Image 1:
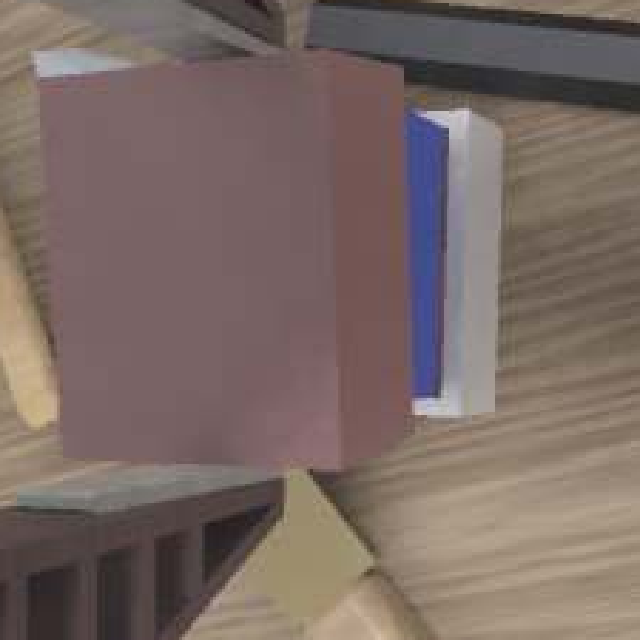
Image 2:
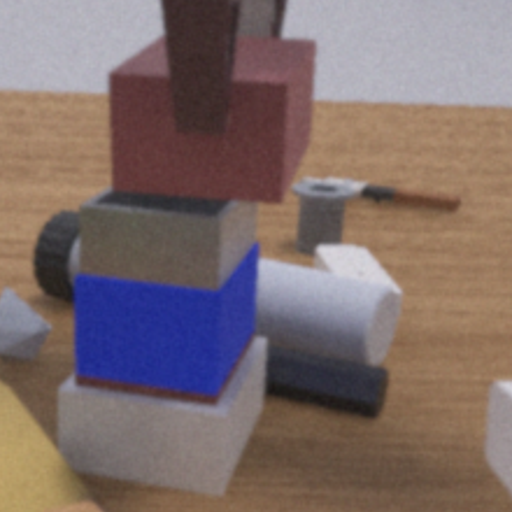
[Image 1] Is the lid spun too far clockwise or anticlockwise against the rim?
anticlockwise

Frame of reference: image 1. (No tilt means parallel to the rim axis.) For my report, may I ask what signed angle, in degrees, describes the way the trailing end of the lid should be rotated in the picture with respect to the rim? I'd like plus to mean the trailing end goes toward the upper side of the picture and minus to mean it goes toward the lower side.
+6°

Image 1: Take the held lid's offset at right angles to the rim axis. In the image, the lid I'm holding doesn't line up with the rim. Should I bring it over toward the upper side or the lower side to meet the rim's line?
upper

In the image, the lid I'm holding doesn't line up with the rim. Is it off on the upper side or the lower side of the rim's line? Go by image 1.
lower

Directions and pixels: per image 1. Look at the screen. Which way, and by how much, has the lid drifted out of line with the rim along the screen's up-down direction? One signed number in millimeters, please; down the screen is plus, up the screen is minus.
+0.7 mm

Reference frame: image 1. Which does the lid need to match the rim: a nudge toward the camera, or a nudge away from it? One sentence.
It needs a nudge away from the camera.

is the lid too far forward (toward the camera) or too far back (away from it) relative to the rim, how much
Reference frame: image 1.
too far forward, 10.3 mm
